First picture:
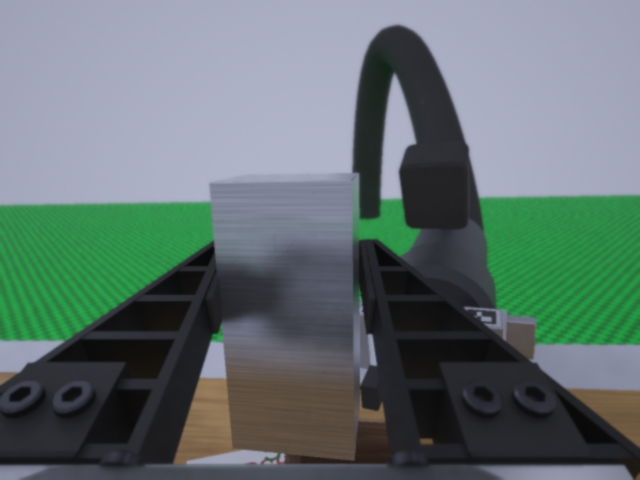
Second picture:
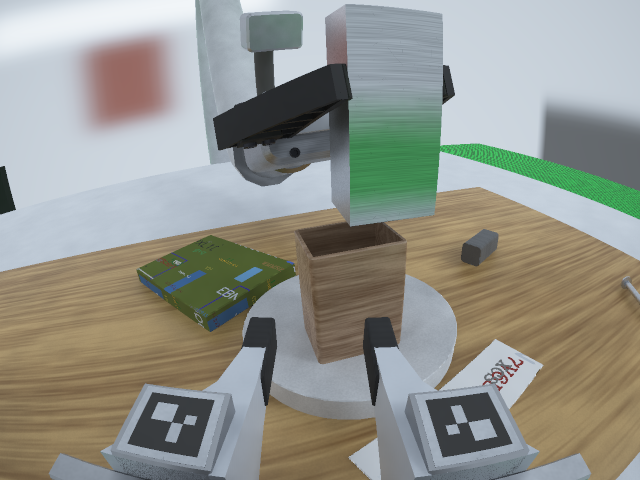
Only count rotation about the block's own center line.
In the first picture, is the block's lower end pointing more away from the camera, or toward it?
Away

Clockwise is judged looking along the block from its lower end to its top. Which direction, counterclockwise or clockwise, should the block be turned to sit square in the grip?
Clockwise
